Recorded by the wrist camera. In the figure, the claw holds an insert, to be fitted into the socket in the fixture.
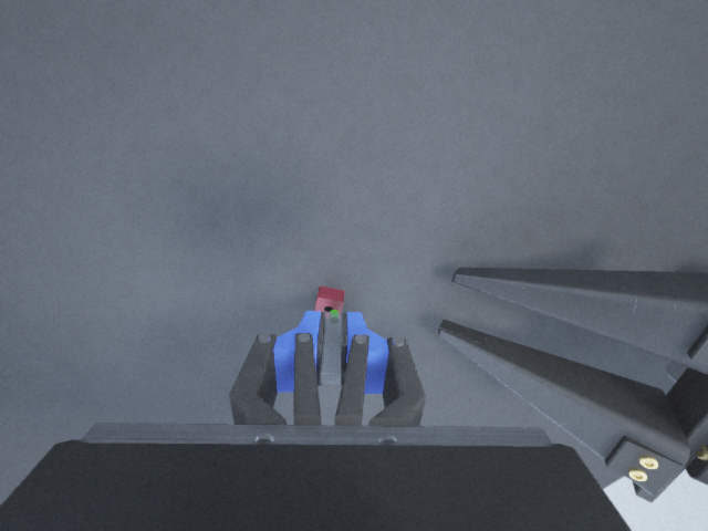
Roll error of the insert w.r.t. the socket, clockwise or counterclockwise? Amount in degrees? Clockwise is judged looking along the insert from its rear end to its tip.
Unclear from this view: somewhere between 1 degree counterclockwise and 41 degrees counterclockwise. A closer look or another angle would help.

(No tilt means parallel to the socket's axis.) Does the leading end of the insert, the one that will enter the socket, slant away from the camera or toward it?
away

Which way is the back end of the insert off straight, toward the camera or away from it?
Toward the camera, by 12°.

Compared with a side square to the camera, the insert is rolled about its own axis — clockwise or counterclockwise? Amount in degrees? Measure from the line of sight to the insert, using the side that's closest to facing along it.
Hard to tell from this view: probably between 12 degrees clockwise and 28 degrees counterclockwise. A closer look or another angle would help.

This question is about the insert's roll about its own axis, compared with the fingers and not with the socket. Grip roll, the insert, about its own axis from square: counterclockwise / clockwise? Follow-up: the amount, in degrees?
Unclear from this view: somewhere between 11 degrees clockwise and 29 degrees counterclockwise. I'd look again from closer, or from another side.
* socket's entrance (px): [328, 309]
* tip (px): [334, 311]
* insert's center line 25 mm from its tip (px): [332, 336]
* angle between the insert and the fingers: 7 degrees
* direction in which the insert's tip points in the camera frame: [-0.04, -0.33, 0.94]

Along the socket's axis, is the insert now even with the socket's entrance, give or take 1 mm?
yes
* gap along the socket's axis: 0.8 mm
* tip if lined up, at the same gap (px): [328, 310]
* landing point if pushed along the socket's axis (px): [334, 310]
